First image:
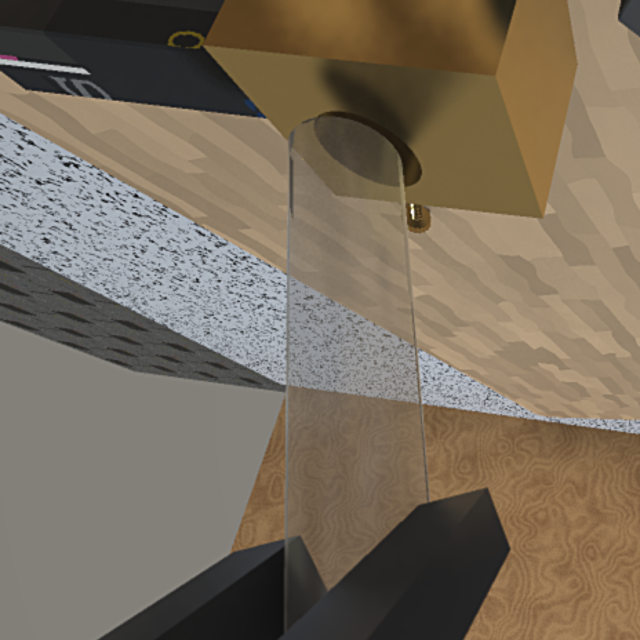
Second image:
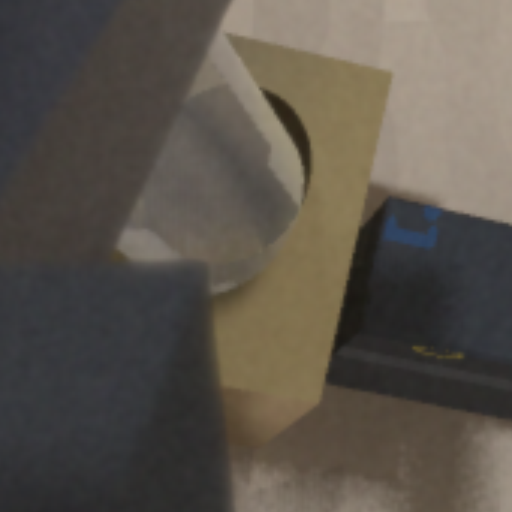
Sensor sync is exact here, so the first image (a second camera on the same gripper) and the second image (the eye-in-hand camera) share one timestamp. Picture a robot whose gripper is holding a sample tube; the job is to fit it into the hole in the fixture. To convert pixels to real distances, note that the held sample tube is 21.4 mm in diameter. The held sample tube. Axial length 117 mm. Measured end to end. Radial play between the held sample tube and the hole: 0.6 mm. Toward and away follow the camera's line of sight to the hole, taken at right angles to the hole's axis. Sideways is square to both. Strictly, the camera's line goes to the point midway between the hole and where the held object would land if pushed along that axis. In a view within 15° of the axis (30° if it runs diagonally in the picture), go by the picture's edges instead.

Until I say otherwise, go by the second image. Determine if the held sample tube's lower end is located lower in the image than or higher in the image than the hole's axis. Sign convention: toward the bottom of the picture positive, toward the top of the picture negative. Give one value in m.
0.0054

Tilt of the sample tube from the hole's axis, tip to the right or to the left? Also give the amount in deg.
right, 20.1°

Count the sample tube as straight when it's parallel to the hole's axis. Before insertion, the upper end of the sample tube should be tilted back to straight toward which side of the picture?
Right
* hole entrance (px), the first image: (370, 152)
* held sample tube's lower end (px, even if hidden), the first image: (347, 156)
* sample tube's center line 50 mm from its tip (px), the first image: (356, 357)
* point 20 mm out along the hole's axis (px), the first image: (344, 224)
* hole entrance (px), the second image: (229, 169)
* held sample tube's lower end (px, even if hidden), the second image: (222, 201)
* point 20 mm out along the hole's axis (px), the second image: (248, 126)
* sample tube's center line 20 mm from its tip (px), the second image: (181, 156)
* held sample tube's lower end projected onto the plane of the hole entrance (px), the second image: (216, 213)
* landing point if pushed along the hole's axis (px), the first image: (356, 133)

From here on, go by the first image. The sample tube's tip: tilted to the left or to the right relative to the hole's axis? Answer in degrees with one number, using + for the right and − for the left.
-13.6
